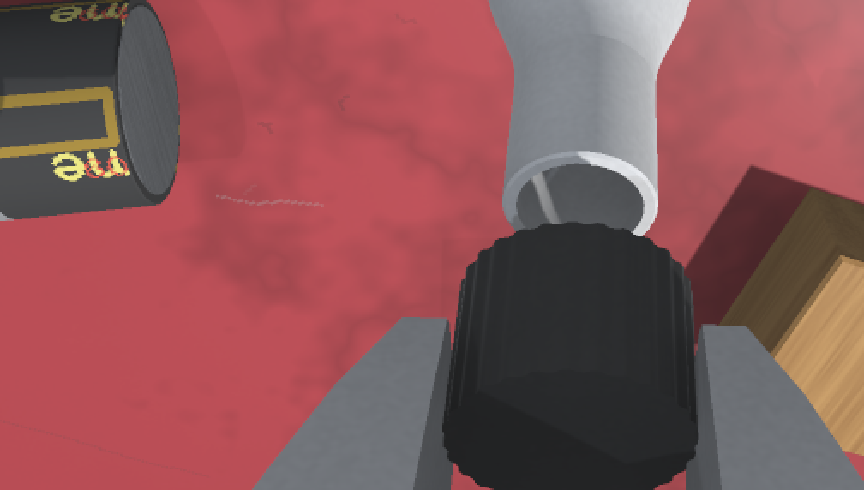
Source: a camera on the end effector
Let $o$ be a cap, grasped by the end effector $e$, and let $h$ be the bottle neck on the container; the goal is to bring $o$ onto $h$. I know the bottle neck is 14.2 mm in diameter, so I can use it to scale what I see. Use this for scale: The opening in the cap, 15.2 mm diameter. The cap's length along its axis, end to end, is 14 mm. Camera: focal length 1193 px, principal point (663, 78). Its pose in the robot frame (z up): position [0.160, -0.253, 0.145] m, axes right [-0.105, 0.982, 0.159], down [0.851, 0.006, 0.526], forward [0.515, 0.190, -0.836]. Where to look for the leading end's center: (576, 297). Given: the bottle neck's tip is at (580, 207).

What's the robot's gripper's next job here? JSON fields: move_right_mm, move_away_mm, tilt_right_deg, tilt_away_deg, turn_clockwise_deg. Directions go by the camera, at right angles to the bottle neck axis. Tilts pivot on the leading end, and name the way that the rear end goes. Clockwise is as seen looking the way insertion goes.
{"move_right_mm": 0.0, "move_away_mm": 0.0, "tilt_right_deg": 0, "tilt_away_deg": 0, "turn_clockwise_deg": 0}
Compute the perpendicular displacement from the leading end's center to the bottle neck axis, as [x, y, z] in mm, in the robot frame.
[0.0, 0.0, 0.0]
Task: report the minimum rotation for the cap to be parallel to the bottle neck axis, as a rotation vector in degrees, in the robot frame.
[0, 0, 0]
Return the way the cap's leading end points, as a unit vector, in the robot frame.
[-0.19, 0.12, -0.97]
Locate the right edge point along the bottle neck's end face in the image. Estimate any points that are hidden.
(657, 210)
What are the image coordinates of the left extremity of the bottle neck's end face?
(502, 205)
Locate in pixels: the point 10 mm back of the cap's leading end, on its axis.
(572, 400)
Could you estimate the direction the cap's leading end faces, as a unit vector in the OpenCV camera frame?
[-0.02, -0.68, 0.74]
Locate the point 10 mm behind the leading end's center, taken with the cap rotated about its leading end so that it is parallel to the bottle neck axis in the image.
(572, 400)
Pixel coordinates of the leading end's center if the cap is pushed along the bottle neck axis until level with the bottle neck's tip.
(580, 207)
